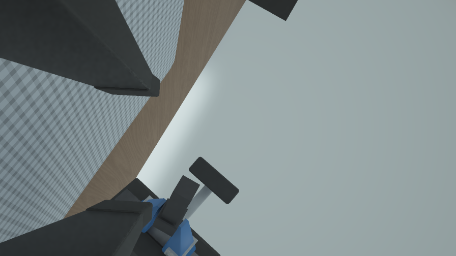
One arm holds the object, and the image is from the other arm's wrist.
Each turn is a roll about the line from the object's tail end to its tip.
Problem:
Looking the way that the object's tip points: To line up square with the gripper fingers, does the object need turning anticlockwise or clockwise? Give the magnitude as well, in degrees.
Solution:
14° anticlockwise
